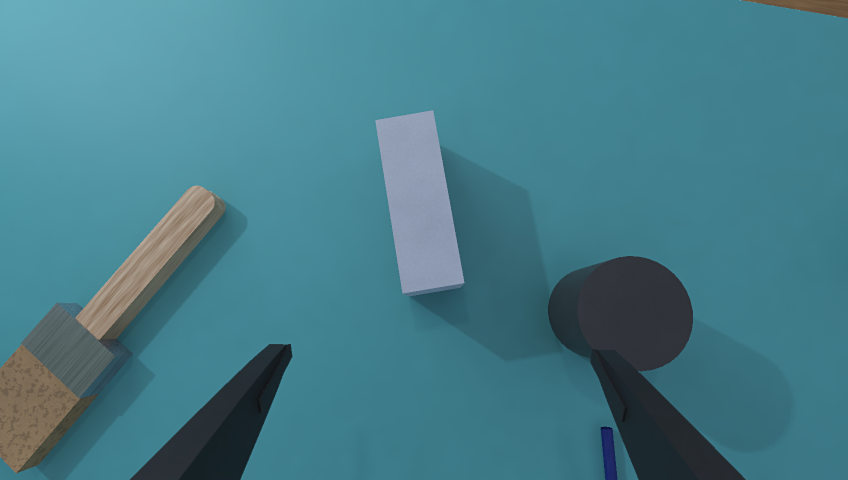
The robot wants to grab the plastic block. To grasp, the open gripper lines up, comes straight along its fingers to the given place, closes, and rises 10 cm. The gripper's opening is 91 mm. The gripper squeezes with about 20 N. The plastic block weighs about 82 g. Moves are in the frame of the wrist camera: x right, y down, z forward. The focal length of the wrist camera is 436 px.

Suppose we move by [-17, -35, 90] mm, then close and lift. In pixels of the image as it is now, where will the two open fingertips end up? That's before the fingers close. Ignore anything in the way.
[311, 238] and [488, 239]

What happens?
It's held firmly, and lifts cleanly.

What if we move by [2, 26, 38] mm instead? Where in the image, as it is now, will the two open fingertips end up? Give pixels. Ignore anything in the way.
[326, 392] and [558, 397]

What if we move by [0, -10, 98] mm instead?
[347, 285] and [519, 287]

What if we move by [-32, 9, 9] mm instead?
[203, 369] and [481, 375]

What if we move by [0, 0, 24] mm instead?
[311, 333] and [565, 337]
